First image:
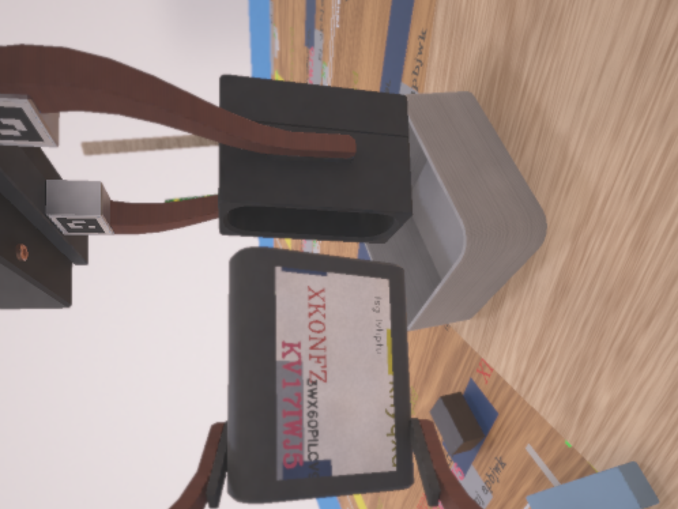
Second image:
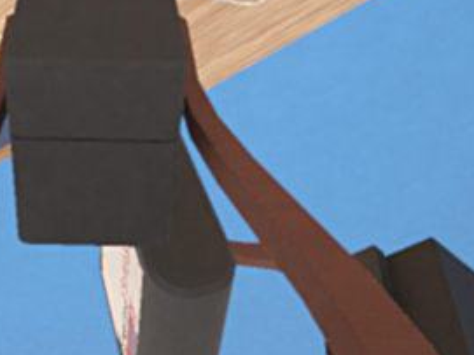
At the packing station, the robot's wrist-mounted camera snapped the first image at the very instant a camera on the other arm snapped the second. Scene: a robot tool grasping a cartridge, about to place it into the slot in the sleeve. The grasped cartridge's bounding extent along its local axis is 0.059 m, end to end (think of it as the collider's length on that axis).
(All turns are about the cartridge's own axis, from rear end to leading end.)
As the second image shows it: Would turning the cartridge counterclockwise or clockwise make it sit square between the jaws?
clockwise

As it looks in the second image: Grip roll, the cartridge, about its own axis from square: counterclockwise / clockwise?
counterclockwise
